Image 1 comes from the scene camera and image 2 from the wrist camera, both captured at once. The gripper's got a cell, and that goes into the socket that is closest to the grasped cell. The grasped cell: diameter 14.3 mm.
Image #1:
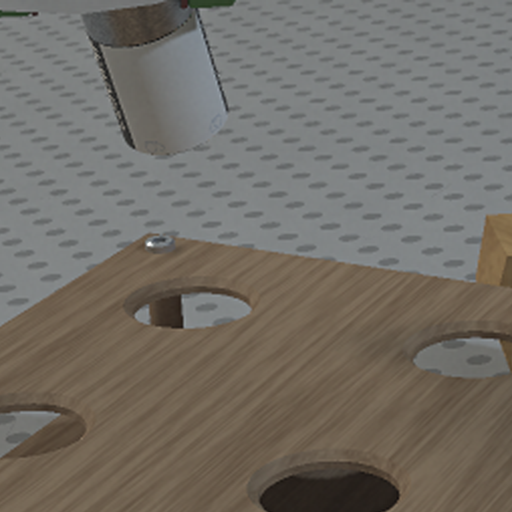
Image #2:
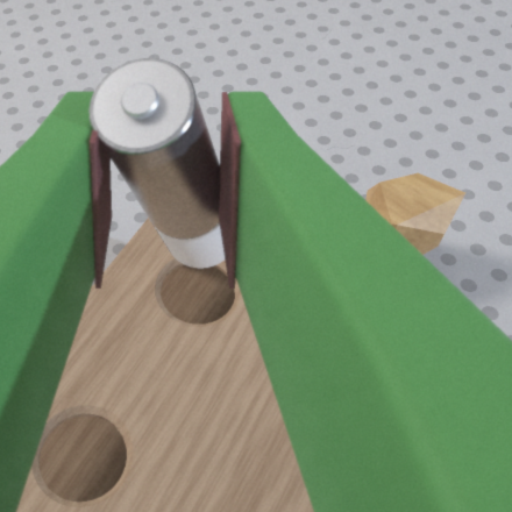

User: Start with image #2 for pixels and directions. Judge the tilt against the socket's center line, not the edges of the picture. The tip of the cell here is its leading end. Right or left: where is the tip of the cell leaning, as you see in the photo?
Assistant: right

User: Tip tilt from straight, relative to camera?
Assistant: 18° away from the camera.

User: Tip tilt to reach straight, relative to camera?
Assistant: 18° toward the camera.

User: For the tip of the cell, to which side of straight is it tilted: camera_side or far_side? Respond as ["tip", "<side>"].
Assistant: ["tip", "far_side"]

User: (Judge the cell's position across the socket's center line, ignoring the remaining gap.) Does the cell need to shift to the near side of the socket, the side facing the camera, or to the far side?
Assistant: far
